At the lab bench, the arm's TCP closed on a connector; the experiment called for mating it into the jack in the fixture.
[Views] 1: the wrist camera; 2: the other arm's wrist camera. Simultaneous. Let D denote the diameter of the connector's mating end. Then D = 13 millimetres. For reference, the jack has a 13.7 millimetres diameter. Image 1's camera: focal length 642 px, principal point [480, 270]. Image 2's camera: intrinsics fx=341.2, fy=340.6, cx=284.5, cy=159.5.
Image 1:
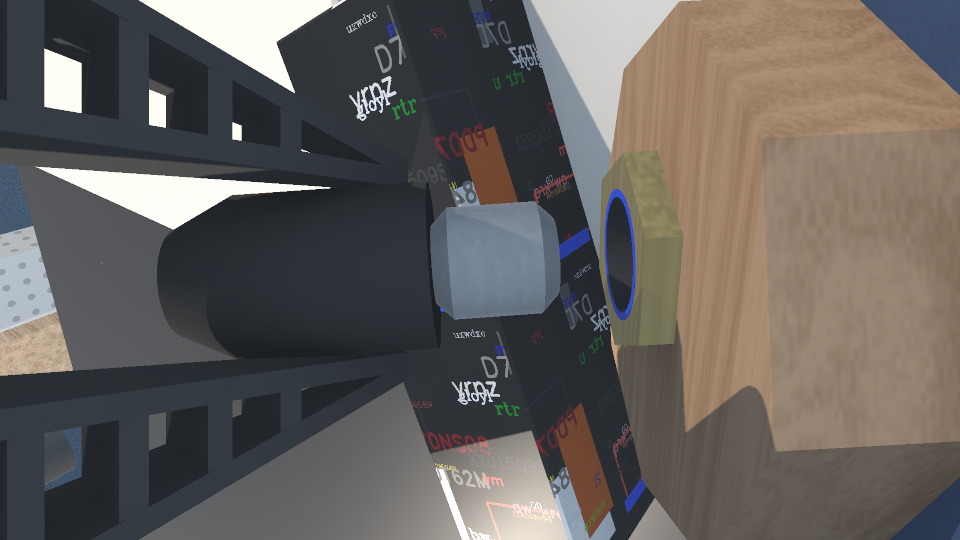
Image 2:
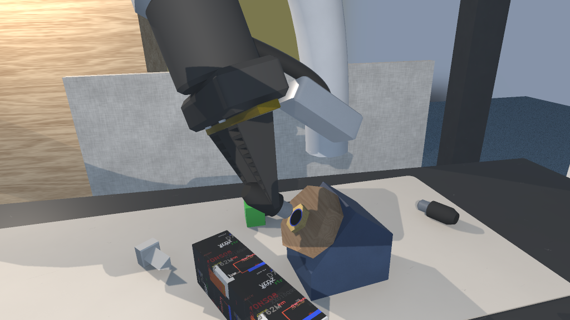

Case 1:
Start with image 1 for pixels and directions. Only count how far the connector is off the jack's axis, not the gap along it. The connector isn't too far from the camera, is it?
No, it isn't.
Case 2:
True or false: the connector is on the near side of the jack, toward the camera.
True
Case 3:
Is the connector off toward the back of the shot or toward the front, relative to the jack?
Toward the front
